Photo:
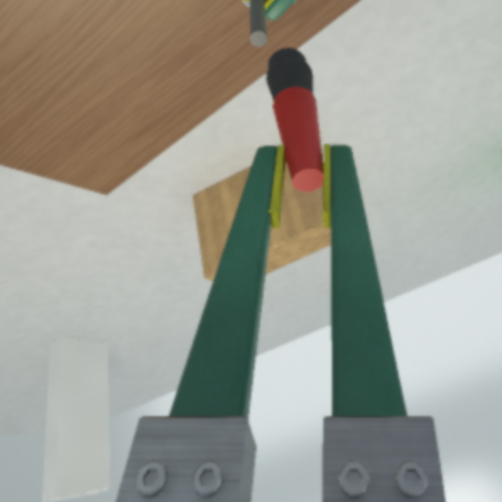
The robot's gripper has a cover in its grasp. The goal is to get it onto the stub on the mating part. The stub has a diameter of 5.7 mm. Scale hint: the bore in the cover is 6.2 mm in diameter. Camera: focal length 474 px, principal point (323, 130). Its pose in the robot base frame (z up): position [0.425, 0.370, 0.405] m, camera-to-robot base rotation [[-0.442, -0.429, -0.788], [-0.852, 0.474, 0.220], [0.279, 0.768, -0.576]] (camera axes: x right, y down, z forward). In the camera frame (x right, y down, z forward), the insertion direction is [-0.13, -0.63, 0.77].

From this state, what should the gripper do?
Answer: Shift the cover 8.8 mm left and 10.3 mm to the near side. Then slide it straight on.
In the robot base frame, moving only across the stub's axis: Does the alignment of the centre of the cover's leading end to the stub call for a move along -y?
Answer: no
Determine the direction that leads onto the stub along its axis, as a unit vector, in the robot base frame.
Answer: [-0.28, -0.02, -0.96]
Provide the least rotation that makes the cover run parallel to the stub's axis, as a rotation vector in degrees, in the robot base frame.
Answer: [-1, 2, 0]
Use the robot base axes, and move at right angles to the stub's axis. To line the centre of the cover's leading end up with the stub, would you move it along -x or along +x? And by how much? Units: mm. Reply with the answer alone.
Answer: +x, 12.8 mm
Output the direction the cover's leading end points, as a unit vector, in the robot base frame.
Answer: [-0.25, -0.01, -0.97]
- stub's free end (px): (258, 38)
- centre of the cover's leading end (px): (287, 64)
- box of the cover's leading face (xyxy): [267, 47, 306, 80]
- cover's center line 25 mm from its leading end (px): (295, 108)
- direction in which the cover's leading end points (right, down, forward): [-0.16, -0.64, 0.75]
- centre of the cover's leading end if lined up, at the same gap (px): (258, 39)
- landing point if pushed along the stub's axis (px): (287, 63)
